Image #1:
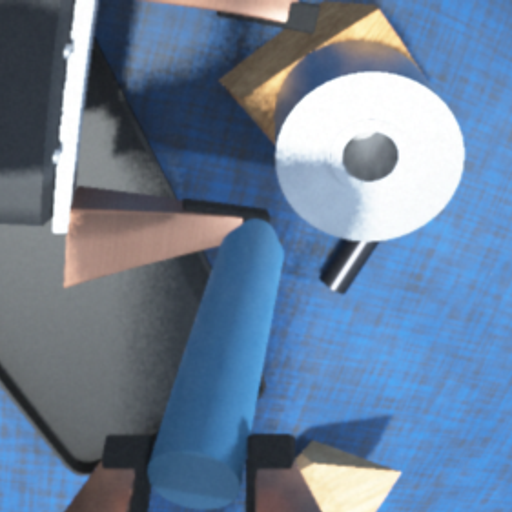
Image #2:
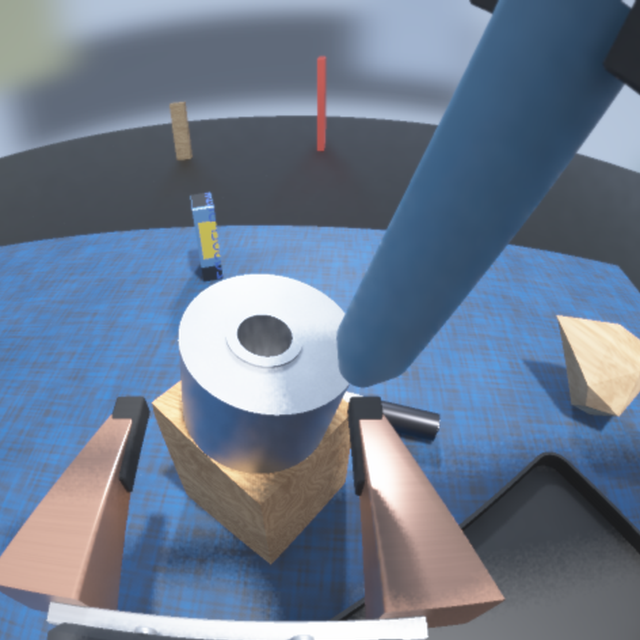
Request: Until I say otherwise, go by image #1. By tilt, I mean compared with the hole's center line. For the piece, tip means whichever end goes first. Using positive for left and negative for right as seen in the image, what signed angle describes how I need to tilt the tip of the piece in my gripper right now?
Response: 7°
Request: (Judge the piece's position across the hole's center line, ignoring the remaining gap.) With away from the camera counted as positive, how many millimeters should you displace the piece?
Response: -8.0 mm
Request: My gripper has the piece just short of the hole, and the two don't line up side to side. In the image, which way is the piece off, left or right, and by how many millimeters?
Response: Left, 41.2 mm
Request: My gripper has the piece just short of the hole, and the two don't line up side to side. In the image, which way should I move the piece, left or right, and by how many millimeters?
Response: Right, 41.2 mm
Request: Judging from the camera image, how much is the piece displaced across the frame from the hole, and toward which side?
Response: 41.2 mm toward the left
